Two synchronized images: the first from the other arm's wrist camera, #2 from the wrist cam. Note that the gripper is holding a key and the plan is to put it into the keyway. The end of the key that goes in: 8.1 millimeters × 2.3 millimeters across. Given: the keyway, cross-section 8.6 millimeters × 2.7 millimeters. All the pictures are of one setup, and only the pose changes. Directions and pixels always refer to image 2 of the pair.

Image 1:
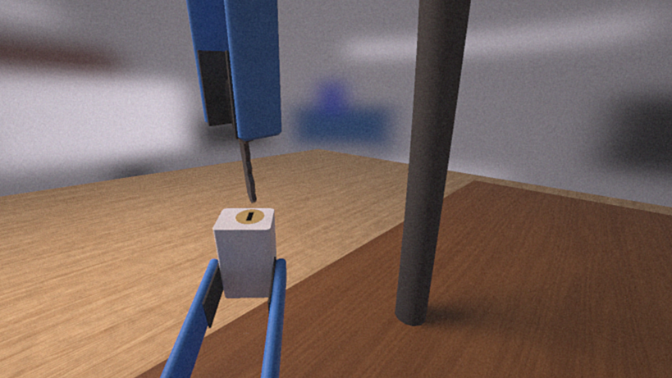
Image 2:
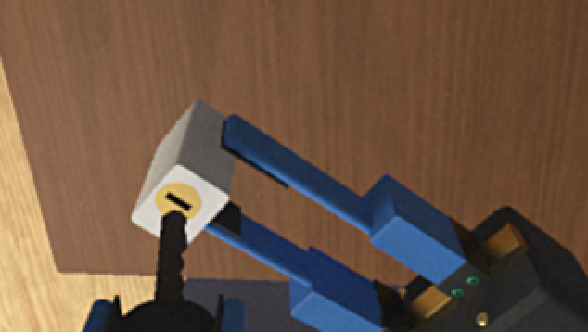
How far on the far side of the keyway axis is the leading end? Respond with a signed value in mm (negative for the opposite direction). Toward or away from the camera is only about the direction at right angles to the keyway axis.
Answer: -2.1
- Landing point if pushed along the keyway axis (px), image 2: (180, 196)
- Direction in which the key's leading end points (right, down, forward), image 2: [-0.14, -0.60, 0.79]

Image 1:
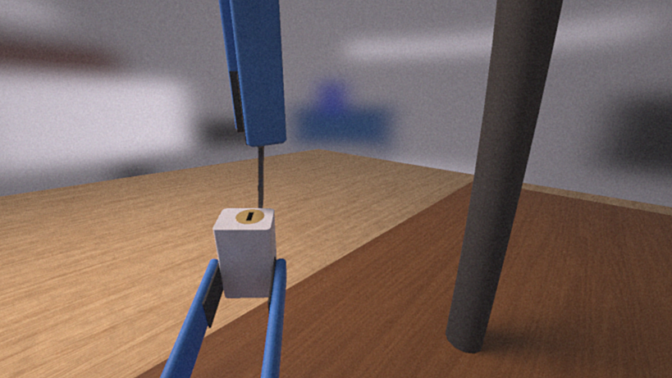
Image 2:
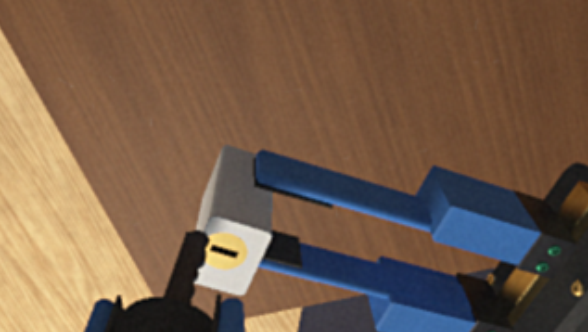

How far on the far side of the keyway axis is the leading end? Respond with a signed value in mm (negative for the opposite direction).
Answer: -5.4
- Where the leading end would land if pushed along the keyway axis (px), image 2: (200, 233)
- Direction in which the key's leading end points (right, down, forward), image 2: [0.00, -0.42, 0.91]

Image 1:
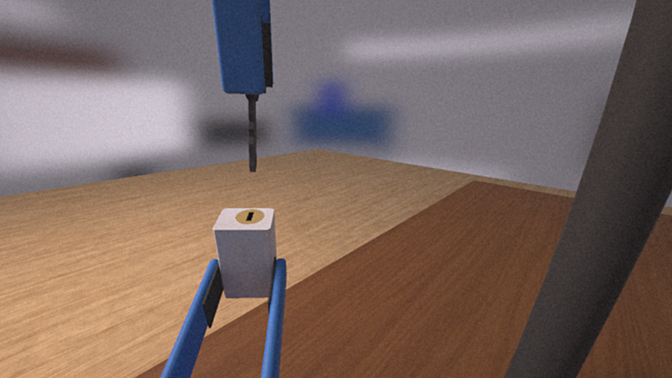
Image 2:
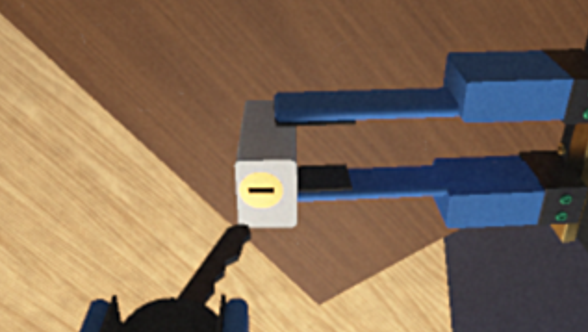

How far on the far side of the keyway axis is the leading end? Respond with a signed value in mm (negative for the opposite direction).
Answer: -2.0
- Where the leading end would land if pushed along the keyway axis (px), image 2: (249, 184)
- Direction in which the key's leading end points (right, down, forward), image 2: [0.30, -0.49, 0.82]

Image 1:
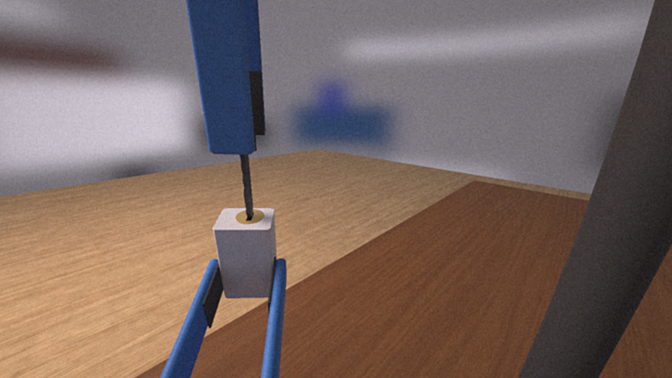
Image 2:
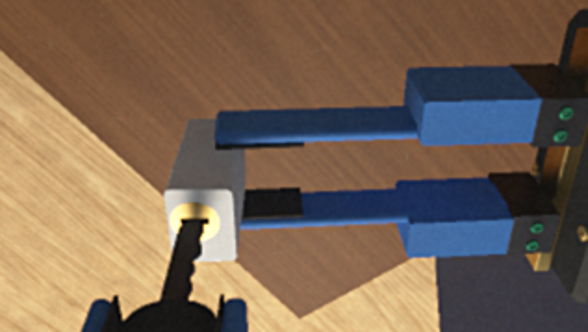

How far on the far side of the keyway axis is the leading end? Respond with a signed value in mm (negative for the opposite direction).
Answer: 0.0
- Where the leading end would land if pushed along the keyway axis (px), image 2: (194, 221)
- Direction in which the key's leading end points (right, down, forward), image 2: [-0.03, -0.51, 0.86]

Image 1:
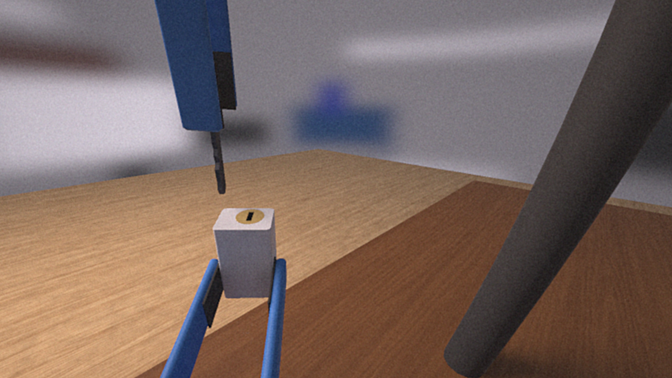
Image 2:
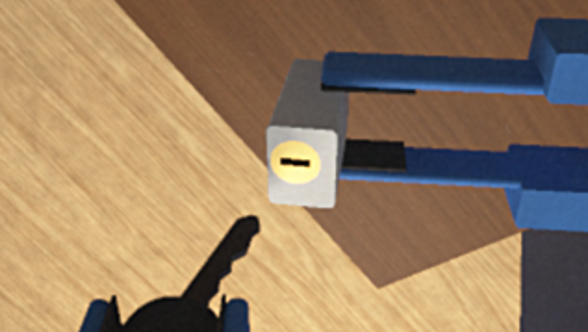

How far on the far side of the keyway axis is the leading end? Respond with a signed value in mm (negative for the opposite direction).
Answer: 17.7
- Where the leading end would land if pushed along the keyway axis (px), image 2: (259, 203)
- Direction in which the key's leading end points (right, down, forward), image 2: [0.37, -0.56, 0.74]

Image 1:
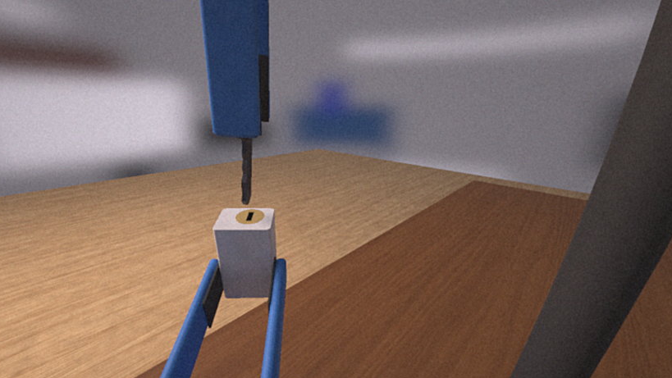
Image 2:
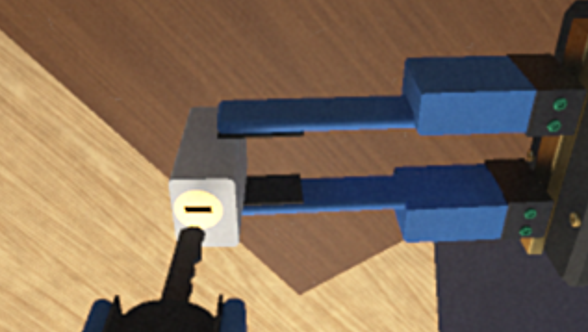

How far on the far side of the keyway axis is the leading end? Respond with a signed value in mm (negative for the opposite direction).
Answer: 1.3
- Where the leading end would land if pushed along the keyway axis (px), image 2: (198, 212)
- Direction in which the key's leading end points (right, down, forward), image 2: [-0.03, -0.47, 0.88]
